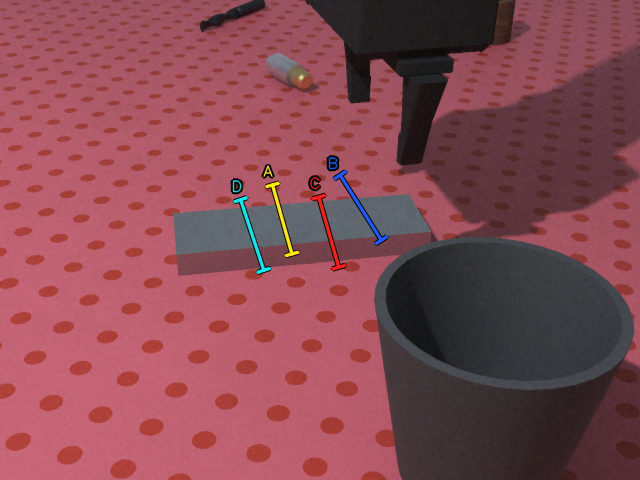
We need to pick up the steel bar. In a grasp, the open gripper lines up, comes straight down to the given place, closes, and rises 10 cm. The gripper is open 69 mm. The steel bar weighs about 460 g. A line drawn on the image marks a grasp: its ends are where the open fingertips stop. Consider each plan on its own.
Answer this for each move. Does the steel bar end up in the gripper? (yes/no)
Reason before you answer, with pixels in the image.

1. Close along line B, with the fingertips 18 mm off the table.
Open fingertips: [340, 175] and [381, 240]
Way in: clear.
Between the pads: nothing. They close 6 mm short of it.
Answer: no

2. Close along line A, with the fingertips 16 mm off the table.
Open fingertips: [272, 184] and [291, 253]
Way in: clear.
Between the pads: nothing. They close 4 mm short of it.
Answer: no
